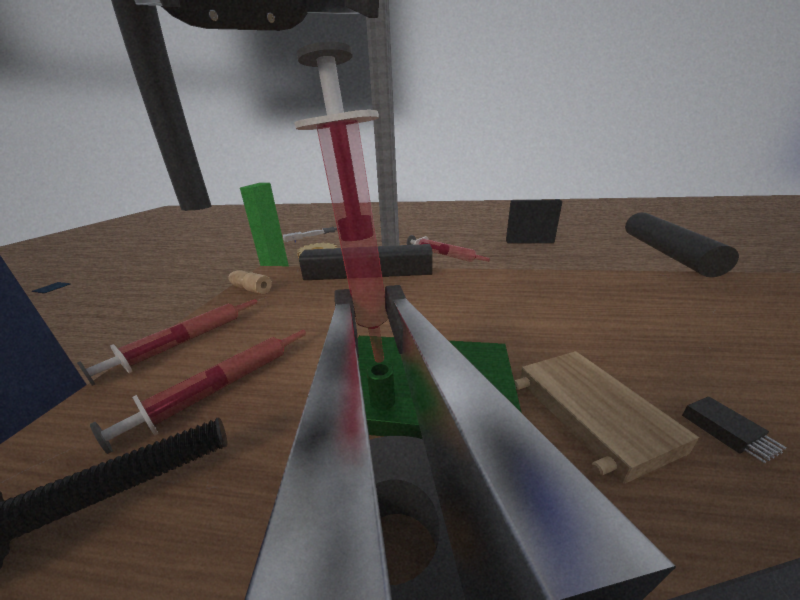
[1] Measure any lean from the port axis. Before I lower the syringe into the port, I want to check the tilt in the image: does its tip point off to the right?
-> Yes

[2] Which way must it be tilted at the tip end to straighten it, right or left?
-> left

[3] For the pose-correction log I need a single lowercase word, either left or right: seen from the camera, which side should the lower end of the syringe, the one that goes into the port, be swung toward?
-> left

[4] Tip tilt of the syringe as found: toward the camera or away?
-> As found, the tip is tilted 3° toward the camera.

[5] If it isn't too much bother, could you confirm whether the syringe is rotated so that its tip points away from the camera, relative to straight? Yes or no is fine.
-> No

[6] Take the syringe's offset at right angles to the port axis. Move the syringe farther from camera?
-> Yes

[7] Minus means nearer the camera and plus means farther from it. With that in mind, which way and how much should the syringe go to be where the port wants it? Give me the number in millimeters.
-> +2.2 mm
